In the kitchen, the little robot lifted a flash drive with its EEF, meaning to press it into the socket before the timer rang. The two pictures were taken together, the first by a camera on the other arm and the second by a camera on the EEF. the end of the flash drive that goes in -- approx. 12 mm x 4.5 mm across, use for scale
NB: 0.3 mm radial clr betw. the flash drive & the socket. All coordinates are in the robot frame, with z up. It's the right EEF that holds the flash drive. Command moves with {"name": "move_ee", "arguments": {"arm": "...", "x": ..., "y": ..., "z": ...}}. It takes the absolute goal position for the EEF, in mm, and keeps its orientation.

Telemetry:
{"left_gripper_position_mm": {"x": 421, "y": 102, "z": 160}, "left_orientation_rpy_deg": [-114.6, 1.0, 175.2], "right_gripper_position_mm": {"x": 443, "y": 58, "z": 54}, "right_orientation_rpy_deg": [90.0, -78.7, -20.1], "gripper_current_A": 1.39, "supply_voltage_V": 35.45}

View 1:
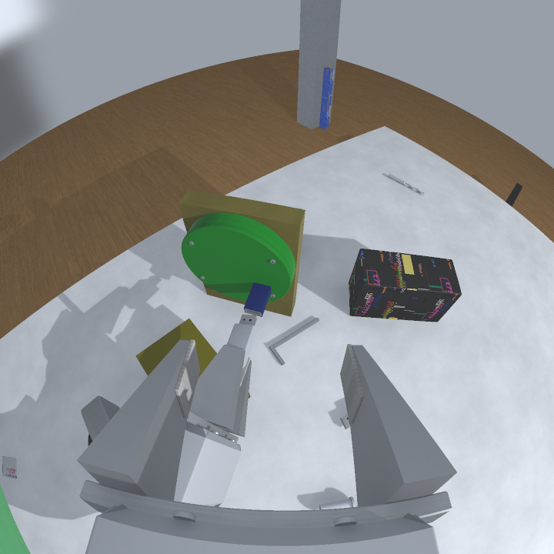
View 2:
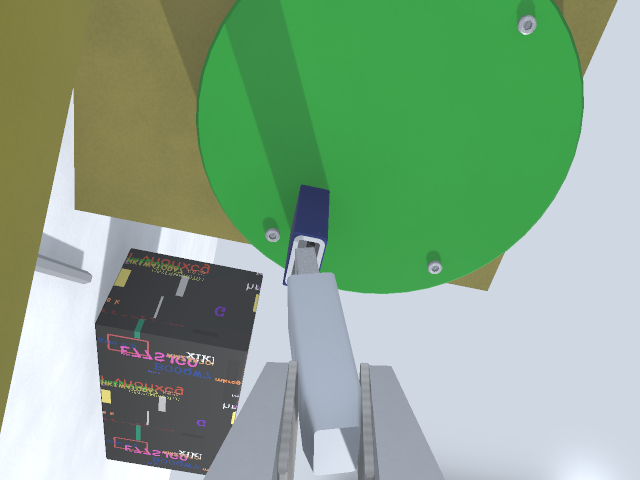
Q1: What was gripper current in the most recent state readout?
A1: 1.39 A
